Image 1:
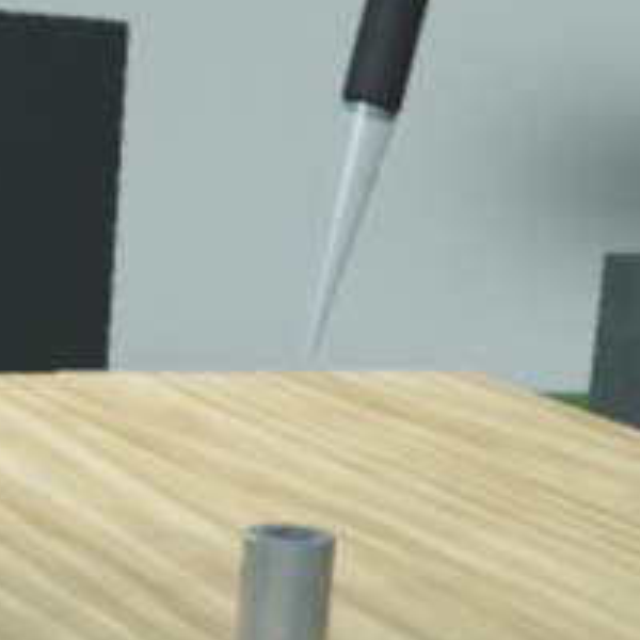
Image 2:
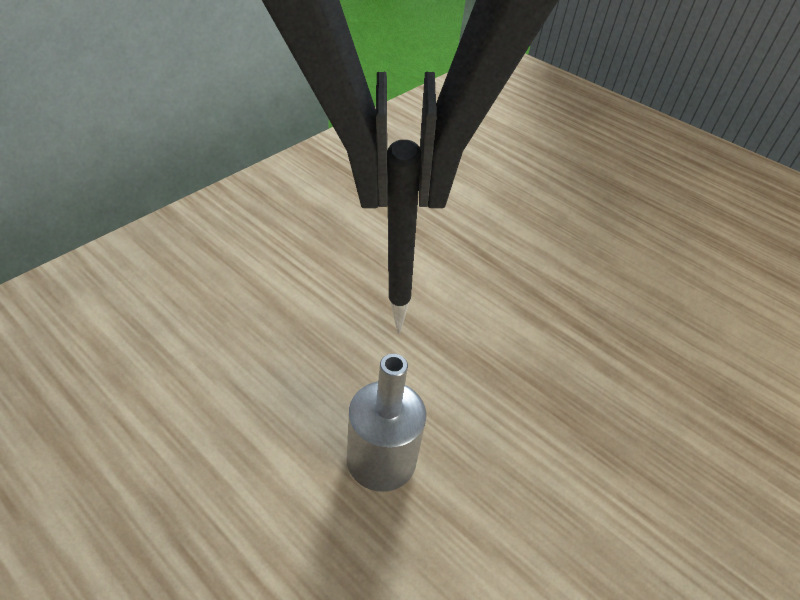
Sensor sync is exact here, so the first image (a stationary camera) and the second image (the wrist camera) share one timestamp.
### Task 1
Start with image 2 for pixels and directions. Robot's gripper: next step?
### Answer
Tilt the held piece's tail end 2° right and 19° away from the camera, pivoting on its tip. Move the held piece 0.8 mm away from the camera. Then guide it straight in.
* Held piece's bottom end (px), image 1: (306, 359)
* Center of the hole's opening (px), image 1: (290, 533)
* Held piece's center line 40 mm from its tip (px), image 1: (389, 29)
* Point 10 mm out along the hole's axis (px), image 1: (297, 450)
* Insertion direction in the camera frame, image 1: [-0.10, 0.96, 0.25]
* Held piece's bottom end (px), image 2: (398, 331)
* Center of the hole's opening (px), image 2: (394, 364)
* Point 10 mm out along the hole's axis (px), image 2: (396, 348)
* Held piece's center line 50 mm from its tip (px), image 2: (400, 267)
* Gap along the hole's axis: 20.7 mm
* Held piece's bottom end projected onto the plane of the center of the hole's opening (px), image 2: (394, 365)
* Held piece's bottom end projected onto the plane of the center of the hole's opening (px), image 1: (291, 531)
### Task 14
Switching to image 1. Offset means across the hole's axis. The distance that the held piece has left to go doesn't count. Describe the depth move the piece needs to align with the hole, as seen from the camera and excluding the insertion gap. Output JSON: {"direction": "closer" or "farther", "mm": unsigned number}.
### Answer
{"direction": "closer", "mm": 0.8}
